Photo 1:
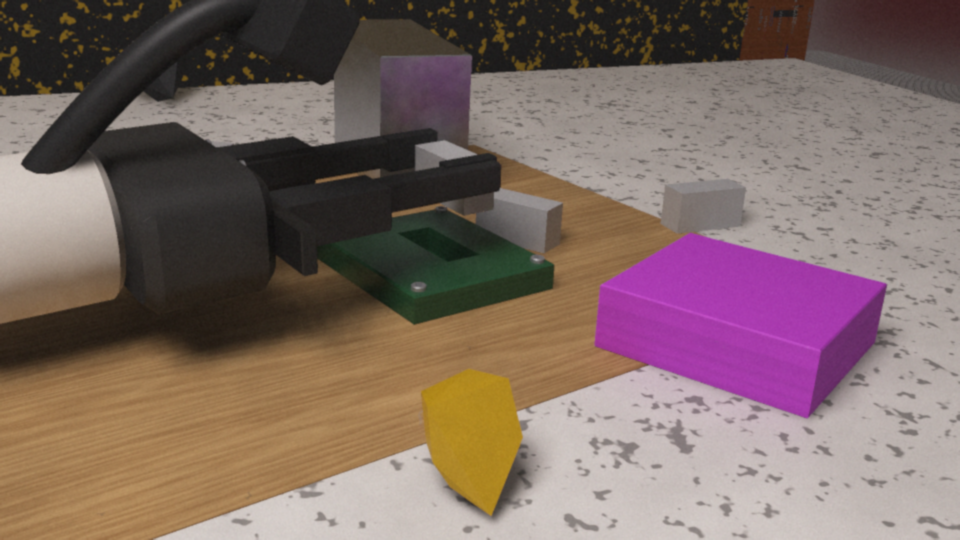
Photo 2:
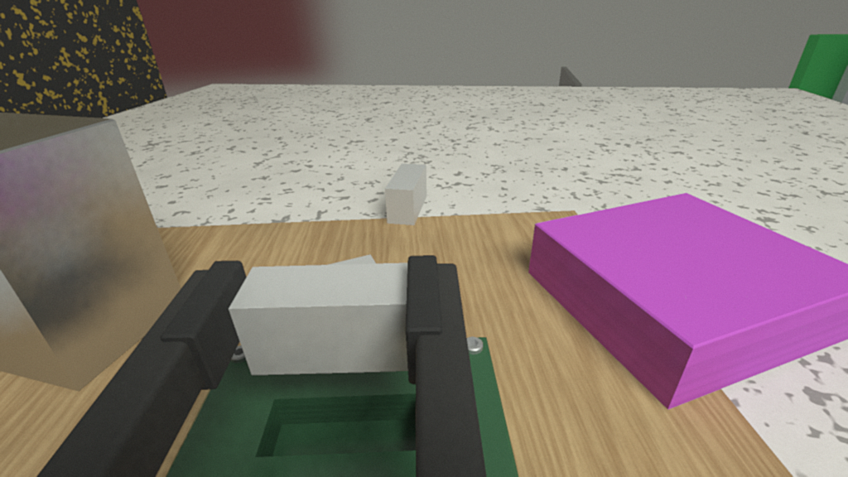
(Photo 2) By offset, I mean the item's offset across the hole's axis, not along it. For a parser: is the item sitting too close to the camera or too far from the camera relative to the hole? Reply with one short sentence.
It is too far from the camera.
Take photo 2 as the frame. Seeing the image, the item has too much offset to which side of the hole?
The right
